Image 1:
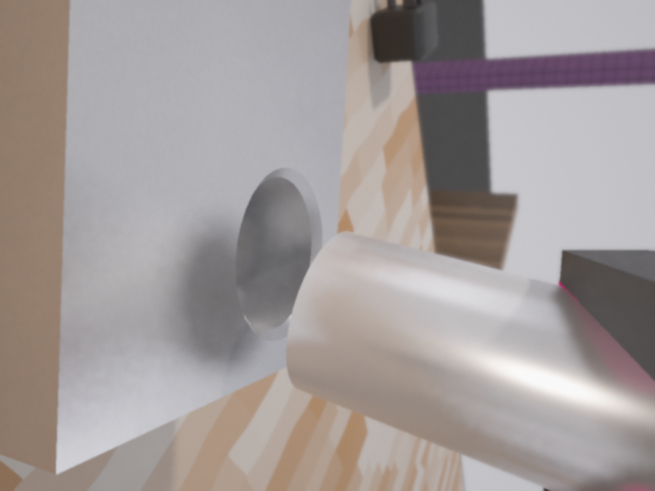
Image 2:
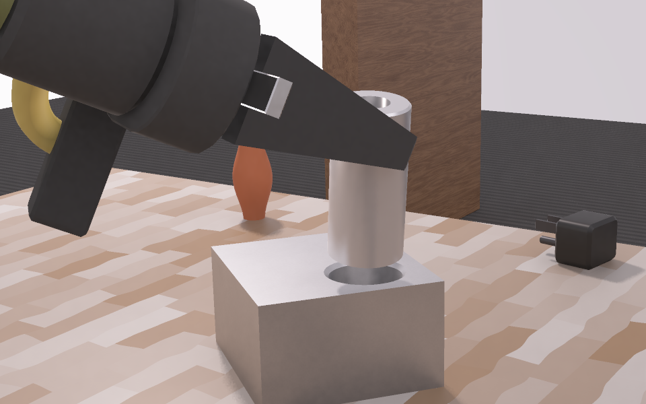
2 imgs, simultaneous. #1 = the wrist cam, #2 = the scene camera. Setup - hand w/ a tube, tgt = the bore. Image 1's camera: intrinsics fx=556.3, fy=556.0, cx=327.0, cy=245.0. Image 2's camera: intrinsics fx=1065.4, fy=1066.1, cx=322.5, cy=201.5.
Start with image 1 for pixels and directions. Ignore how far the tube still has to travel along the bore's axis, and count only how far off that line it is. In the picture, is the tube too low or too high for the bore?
It's too low in the picture.
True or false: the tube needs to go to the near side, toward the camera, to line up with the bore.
False
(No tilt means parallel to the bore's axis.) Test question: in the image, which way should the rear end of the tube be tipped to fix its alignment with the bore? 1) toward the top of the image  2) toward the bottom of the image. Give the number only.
1
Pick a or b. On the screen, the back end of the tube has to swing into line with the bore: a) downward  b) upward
b
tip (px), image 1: (329, 310)
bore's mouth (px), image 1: (285, 254)
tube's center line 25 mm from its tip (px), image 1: (451, 350)
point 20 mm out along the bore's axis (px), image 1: (373, 263)
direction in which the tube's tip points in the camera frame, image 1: [-0.88, -0.24, 0.41]
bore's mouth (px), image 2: (365, 271)
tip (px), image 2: (365, 250)
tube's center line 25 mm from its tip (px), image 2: (367, 197)
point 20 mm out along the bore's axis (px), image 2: (364, 227)
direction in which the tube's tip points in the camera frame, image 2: [-0.02, 0.92, 0.40]
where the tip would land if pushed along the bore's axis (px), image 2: (365, 279)
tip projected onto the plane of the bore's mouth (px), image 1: (274, 303)
